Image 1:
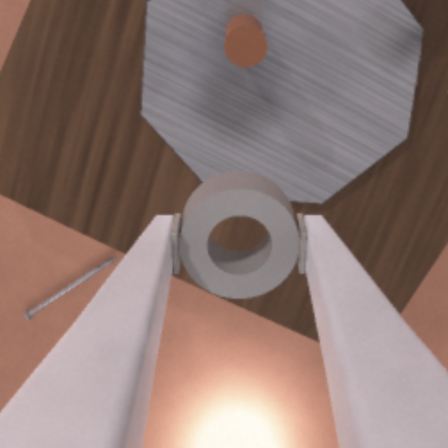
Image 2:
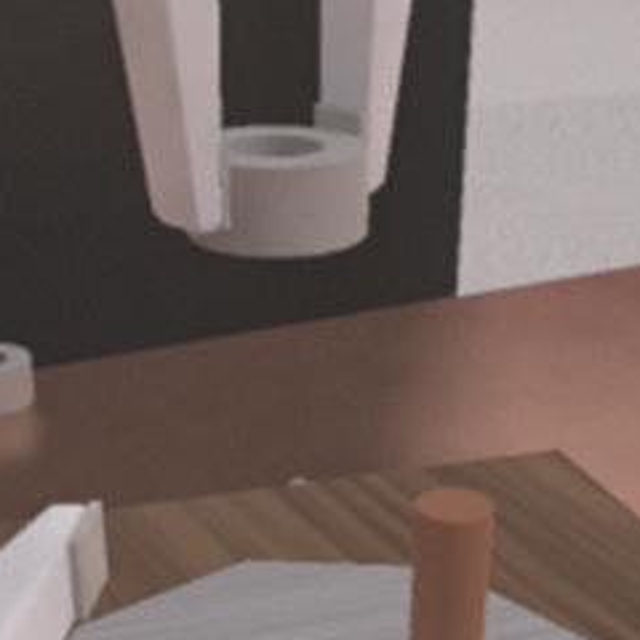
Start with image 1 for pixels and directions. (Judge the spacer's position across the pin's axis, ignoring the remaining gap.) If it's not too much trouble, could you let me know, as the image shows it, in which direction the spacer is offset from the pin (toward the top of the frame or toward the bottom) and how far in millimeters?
Toward the bottom of the frame, 43.5 mm
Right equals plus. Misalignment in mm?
-2.4 mm
